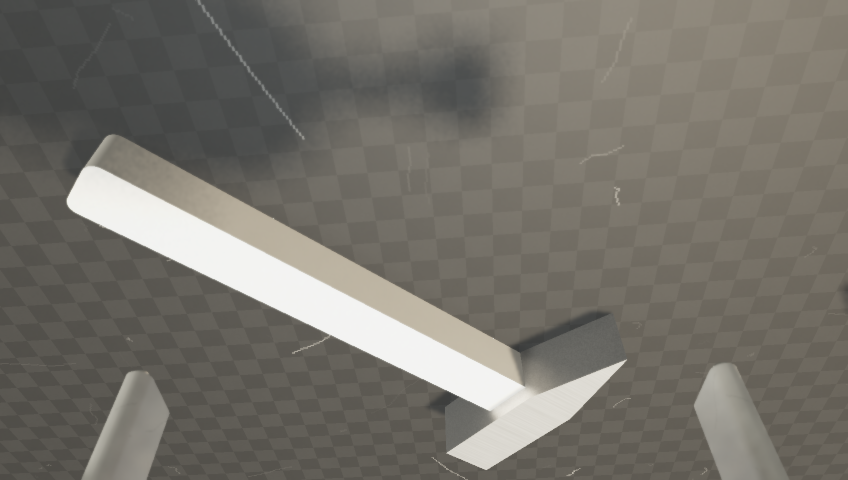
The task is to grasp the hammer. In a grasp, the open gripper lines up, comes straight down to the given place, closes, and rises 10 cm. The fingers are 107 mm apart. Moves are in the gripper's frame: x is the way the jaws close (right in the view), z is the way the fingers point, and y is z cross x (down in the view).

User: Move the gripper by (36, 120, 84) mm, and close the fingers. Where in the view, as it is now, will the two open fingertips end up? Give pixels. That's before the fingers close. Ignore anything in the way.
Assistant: (388, 393) and (640, 389)

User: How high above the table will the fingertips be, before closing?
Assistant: 12 mm

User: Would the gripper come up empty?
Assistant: No.

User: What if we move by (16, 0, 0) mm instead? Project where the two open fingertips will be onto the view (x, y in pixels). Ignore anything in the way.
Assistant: (245, 388) and (782, 381)
